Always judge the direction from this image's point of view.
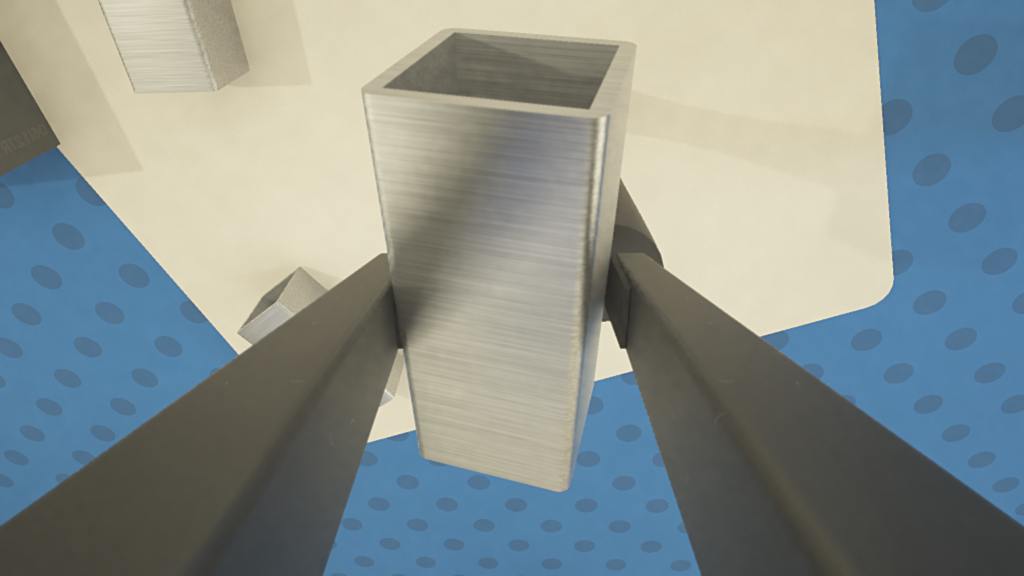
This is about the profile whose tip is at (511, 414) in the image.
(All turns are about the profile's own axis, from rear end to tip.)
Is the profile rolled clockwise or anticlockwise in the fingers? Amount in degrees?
clockwise, 16 deg

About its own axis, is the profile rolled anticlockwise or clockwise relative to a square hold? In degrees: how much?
clockwise, 16 deg
